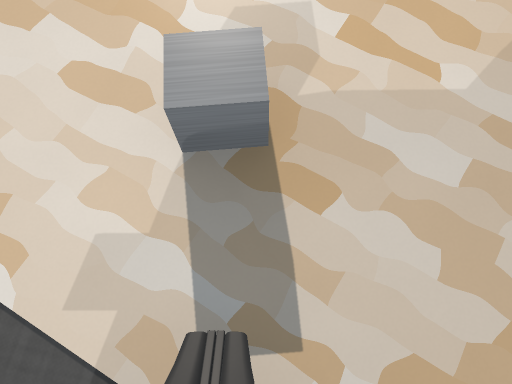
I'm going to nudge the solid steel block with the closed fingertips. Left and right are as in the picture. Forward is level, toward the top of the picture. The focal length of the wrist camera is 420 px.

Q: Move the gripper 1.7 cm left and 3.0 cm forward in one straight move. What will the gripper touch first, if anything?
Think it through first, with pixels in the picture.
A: Path of the gripper's tip: [217, 341] to [147, 207]
Height above the table: 1.2 cm to 1.2 cm
Nothing is in the way.
Answer: Nothing

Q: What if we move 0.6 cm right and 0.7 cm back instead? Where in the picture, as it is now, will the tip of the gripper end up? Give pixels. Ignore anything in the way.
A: [246, 376]

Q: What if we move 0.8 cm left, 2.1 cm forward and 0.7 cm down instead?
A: [189, 250]
